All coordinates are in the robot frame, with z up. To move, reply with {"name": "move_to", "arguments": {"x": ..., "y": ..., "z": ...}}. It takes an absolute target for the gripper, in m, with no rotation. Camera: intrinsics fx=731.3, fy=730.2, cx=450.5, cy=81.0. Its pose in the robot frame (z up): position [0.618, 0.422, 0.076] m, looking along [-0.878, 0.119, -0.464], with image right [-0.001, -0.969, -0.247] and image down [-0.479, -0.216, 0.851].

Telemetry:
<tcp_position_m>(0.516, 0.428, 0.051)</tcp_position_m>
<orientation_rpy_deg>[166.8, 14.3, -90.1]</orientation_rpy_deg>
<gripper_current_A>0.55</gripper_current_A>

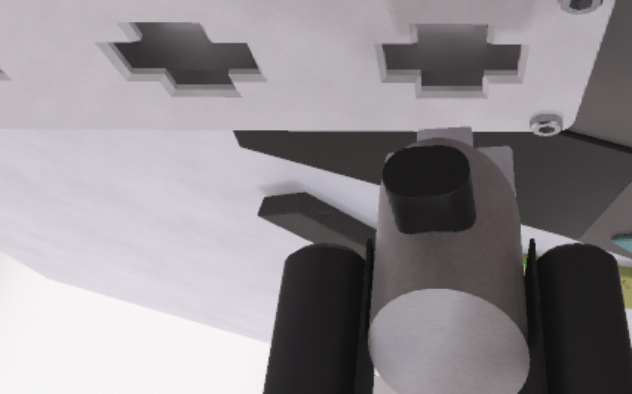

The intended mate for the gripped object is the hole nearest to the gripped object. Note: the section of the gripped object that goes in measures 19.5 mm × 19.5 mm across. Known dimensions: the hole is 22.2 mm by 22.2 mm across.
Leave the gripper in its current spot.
{"name": "move_to", "arguments": {"x": 0.516, "y": 0.428, "z": 0.051}}
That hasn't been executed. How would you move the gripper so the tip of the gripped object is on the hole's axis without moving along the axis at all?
{"name": "move_to", "arguments": {"x": 0.520, "y": 0.428, "z": 0.051}}
